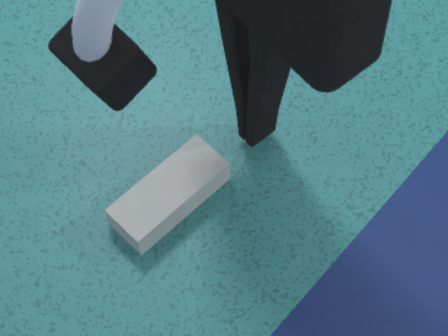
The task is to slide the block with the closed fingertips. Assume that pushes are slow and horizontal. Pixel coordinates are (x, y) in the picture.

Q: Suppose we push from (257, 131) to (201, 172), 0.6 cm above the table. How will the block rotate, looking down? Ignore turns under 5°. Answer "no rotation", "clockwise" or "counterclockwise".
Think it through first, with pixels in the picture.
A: In the picture, it goes mostly left.
The center of mass is at (169, 193).
The push's line passes through the center of mass.
Pushing left, through the center of mass, slides it with almost no turn.
Answer: no rotation
